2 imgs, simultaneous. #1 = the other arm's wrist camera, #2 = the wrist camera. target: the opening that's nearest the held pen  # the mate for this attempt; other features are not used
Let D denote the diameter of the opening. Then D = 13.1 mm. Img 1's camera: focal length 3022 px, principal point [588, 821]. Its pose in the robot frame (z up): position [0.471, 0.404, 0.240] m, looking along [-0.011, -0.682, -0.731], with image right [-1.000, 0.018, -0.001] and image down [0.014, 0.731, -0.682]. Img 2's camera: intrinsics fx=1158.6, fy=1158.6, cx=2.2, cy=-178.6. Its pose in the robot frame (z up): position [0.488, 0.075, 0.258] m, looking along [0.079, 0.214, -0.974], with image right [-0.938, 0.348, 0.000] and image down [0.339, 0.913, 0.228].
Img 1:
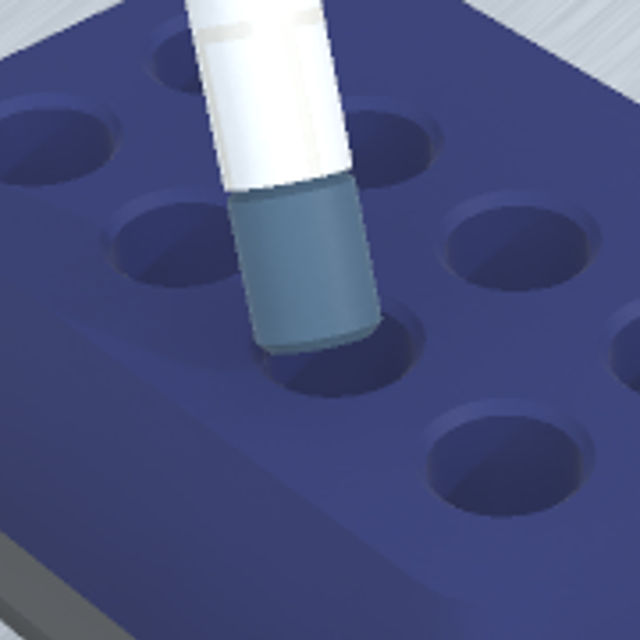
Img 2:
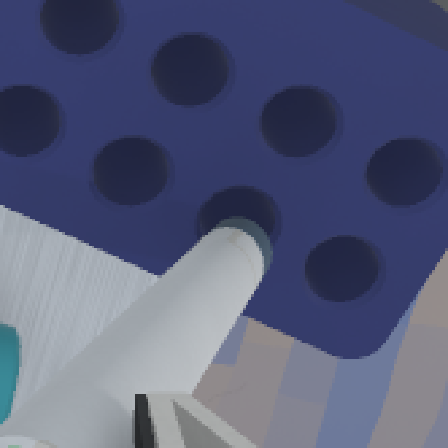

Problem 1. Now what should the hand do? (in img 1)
Tilt the held pen's back end 7° to the right and 30° nearer to the camera, pivoting on its leading end. Shift the held pen 1.4 mm to the right and 2.9 mm further from the camera. Then guide it straight in.
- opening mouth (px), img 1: [337, 341]
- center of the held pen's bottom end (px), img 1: [321, 341]
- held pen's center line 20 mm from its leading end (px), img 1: [273, 103]
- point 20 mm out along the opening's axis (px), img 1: [322, 144]
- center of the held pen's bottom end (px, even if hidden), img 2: [240, 249]
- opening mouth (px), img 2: [238, 224]
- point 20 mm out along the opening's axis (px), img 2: [263, 296]
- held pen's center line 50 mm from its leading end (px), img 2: [192, 307]
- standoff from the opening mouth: 2.4 mm
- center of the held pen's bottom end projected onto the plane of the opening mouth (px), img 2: [237, 241]
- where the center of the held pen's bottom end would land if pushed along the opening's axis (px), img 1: [323, 364]
